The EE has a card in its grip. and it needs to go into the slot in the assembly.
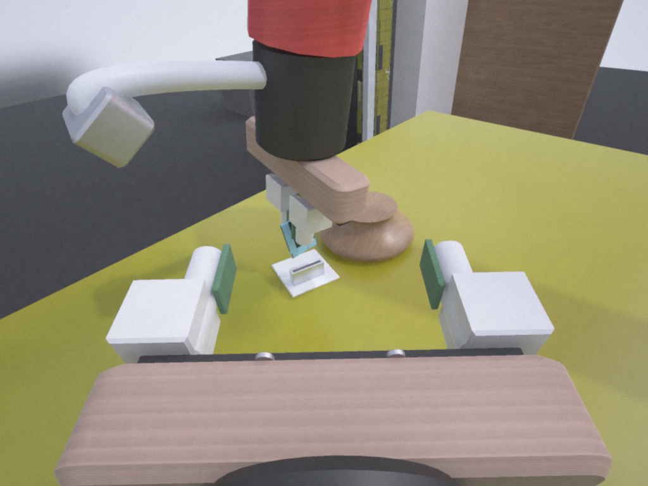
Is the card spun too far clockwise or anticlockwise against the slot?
anticlockwise

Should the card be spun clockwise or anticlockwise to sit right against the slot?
clockwise

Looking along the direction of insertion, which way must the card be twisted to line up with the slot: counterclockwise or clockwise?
clockwise

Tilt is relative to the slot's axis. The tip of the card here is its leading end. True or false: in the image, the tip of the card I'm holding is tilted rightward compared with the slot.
True
